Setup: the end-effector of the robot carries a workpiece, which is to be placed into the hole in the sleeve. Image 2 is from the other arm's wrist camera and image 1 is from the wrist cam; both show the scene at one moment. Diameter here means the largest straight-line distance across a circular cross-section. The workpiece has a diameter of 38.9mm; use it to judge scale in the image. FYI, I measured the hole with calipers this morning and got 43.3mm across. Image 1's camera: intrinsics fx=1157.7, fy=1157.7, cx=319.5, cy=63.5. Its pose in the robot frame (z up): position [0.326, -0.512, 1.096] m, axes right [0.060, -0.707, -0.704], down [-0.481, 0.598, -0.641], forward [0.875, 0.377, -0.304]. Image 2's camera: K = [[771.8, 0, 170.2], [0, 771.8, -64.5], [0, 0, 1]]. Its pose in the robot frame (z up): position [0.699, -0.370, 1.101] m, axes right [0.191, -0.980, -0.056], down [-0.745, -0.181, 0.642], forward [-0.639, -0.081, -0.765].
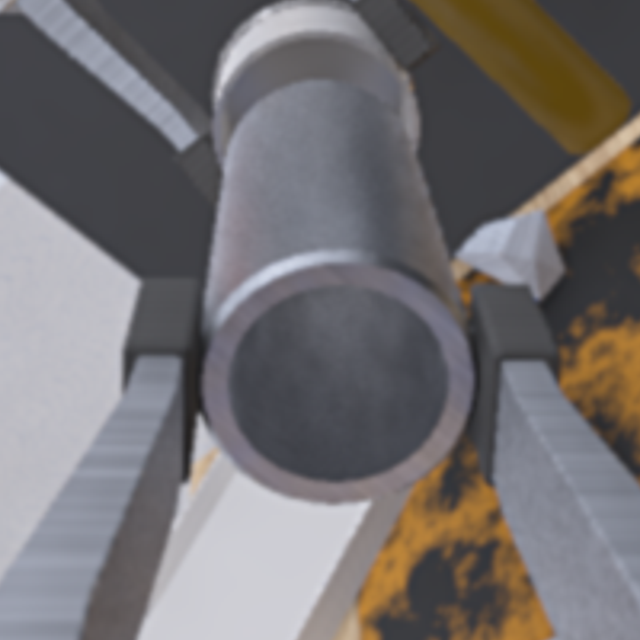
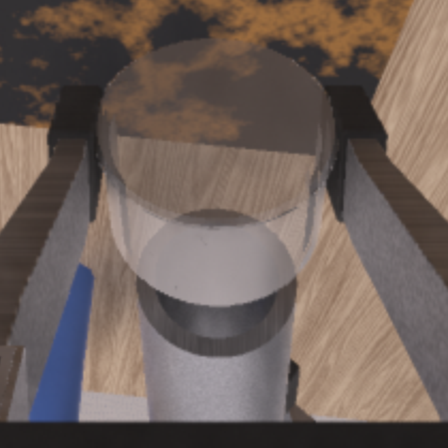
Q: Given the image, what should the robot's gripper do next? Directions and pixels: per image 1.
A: It's lined up and straight, so slide it straight in.
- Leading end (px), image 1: (320, 171)
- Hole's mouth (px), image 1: (316, 130)
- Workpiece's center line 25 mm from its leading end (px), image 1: (324, 220)
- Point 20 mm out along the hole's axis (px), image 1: (318, 161)
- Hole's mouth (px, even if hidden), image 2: (214, 205)
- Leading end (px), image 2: (216, 276)
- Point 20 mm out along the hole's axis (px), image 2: (214, 259)
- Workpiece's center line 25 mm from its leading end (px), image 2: (215, 332)
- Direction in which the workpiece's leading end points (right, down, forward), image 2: [-0.03, -0.83, -0.56]
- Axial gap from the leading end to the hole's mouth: 27.0 mm
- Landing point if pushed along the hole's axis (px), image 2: (216, 205)
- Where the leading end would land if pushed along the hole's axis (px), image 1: (317, 129)
